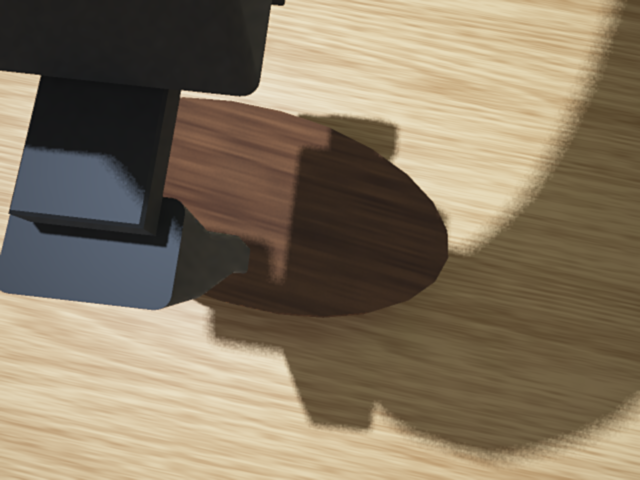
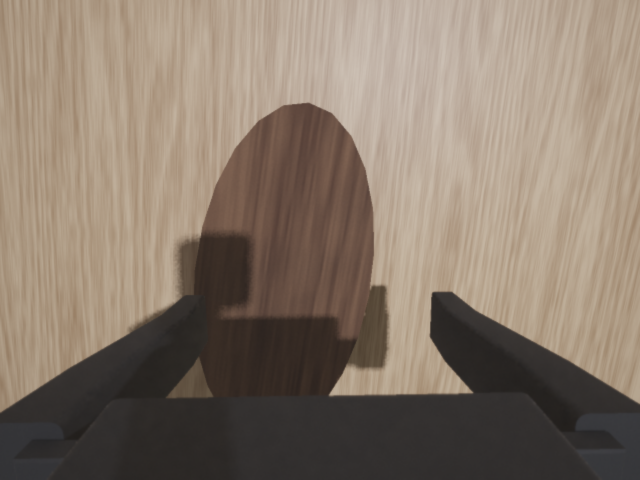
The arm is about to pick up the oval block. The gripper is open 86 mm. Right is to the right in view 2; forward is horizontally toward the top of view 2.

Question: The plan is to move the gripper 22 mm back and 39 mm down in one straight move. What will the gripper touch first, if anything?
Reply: Nothing

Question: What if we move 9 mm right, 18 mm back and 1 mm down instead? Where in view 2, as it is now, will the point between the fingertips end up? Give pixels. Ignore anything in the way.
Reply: (340, 360)

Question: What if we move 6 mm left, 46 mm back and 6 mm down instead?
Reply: (303, 414)

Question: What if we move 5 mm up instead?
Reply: (317, 322)

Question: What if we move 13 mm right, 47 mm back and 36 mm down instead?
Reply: (344, 380)

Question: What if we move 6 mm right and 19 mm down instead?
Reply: (332, 300)
